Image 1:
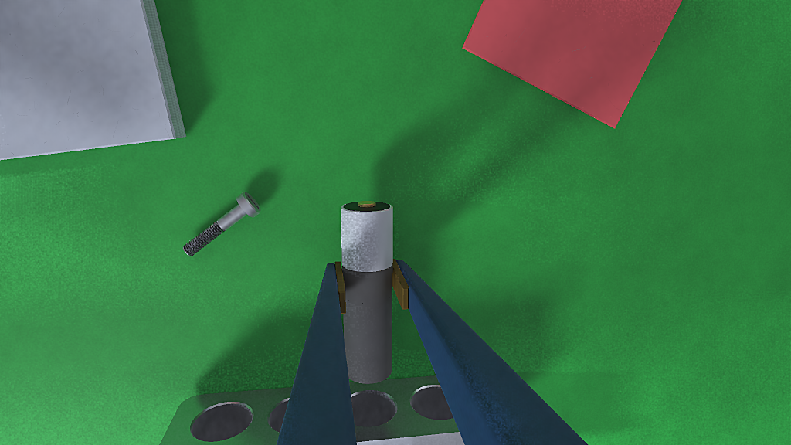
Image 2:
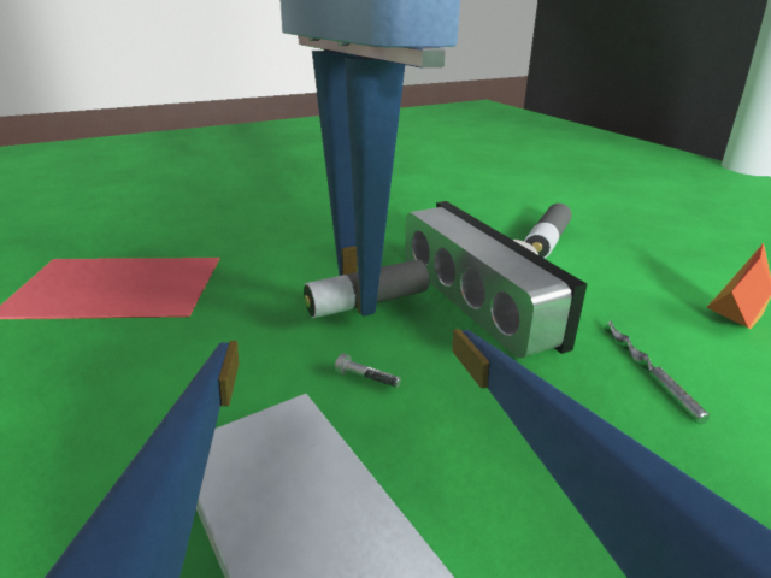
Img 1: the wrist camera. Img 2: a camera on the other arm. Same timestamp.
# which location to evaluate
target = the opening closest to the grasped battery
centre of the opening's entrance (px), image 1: [369, 407]
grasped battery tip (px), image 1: [368, 370]
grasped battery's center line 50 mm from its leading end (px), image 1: [367, 246]
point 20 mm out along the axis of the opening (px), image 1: [368, 361]
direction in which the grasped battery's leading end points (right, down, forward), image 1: [-0.01, 0.97, 0.24]
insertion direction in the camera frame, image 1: [-0.01, 0.97, 0.24]
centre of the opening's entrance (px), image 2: [444, 266]
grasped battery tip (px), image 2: [421, 275]
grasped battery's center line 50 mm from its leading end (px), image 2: [336, 294]
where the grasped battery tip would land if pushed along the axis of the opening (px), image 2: [444, 270]
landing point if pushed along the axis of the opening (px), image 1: [368, 403]
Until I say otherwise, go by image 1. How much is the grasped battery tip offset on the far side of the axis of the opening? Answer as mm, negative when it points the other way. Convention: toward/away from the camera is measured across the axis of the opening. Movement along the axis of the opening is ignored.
2.2
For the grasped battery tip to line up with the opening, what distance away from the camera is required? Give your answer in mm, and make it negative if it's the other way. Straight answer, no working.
-2.2
